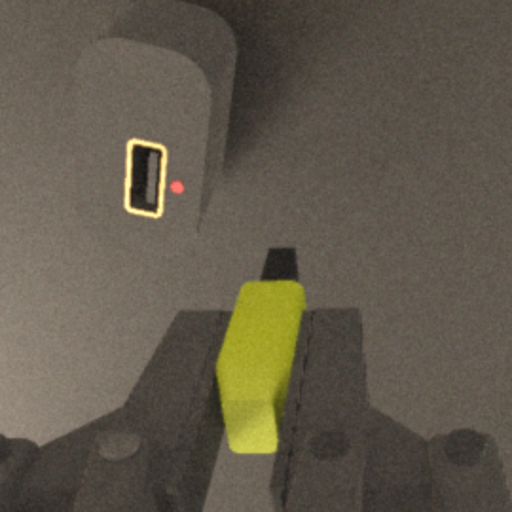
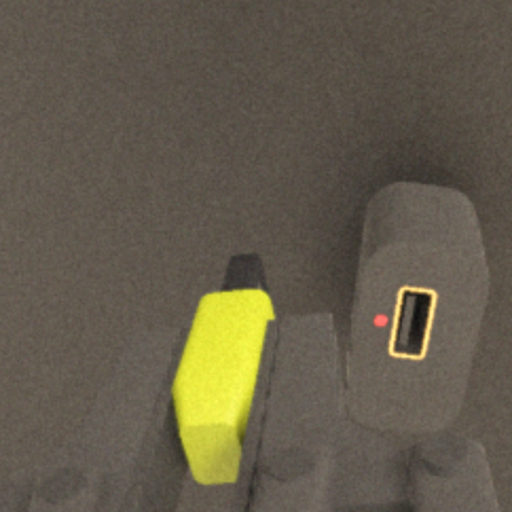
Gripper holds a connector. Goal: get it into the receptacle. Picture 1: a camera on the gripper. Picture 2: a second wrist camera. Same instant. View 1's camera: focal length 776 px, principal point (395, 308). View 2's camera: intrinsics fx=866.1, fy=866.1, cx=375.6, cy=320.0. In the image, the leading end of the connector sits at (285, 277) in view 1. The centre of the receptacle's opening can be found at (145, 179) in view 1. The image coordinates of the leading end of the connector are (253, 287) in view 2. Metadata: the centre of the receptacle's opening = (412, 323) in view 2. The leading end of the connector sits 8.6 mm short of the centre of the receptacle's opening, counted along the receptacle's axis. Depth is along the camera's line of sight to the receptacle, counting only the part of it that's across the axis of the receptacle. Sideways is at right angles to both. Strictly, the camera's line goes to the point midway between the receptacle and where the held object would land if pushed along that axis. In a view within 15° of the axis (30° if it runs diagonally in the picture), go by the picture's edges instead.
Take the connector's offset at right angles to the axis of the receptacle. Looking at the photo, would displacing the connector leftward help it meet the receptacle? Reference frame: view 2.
No

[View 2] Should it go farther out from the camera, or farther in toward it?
Farther out from the camera, 8.9 mm.

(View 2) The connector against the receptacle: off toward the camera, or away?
toward the camera

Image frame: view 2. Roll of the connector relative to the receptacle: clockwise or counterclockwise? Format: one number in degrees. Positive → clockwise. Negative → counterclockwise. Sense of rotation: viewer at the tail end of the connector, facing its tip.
-15

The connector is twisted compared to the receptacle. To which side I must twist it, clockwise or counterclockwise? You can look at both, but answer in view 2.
Clockwise

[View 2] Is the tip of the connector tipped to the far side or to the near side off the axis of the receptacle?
Near side
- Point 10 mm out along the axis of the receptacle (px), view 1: (128, 207)
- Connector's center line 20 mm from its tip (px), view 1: (269, 347)
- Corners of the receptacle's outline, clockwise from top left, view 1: (131, 141), (163, 148), (158, 214), (128, 208)
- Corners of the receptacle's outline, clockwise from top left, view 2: (403, 289), (433, 293), (421, 356), (391, 352)
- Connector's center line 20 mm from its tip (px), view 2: (235, 365)
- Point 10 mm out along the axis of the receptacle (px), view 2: (414, 356)
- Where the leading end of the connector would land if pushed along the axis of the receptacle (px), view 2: (260, 261)
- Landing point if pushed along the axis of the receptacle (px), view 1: (291, 251)

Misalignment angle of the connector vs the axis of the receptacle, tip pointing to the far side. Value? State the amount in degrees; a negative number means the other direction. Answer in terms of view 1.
2
